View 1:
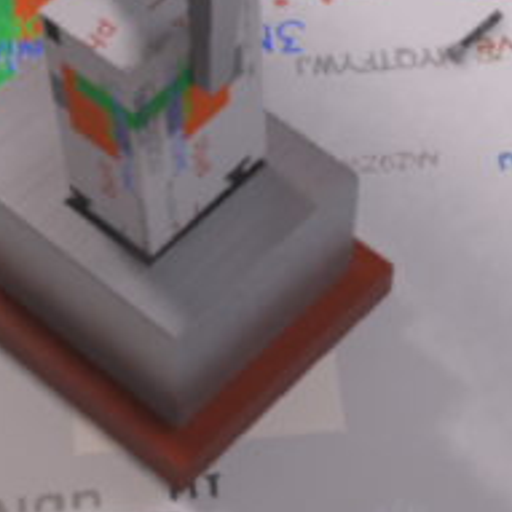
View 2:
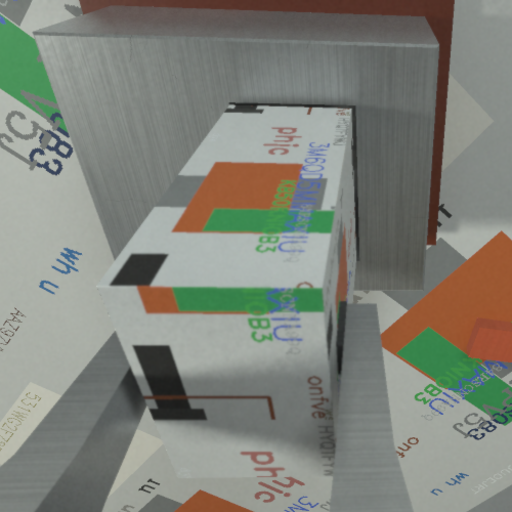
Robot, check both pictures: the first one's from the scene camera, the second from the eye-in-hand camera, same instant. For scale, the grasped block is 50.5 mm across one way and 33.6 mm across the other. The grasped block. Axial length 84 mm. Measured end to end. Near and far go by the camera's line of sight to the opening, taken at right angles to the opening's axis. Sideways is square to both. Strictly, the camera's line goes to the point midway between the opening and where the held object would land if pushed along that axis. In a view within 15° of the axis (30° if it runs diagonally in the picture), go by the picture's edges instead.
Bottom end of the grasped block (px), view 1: (169, 173)
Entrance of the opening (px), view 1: (166, 182)
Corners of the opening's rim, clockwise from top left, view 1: (62, 202), (182, 101), (267, 163), (148, 268)
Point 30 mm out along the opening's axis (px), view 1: (163, 120)
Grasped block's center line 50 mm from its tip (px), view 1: (157, 67)
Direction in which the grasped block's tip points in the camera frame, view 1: [0.02, 0.56, 0.83]
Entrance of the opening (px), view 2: (301, 190)
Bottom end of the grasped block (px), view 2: (299, 189)
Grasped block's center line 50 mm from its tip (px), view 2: (271, 287)
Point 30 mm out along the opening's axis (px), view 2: (288, 237)
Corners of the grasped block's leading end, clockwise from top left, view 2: (229, 104), (351, 108), (356, 258), (256, 257)
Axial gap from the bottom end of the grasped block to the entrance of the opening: 3.1 mm
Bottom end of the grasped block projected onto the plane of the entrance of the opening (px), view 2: (300, 185)
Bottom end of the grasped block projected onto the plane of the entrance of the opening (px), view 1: (169, 179)

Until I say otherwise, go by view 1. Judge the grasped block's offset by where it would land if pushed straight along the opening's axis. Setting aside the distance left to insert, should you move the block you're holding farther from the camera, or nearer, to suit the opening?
Nearer

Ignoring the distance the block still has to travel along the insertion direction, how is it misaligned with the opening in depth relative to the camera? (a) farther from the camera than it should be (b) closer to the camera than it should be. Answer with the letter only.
a

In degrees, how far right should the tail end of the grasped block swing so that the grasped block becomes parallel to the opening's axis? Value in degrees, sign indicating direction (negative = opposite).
2

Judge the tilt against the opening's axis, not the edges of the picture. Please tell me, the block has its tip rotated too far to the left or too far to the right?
Too far to the right.
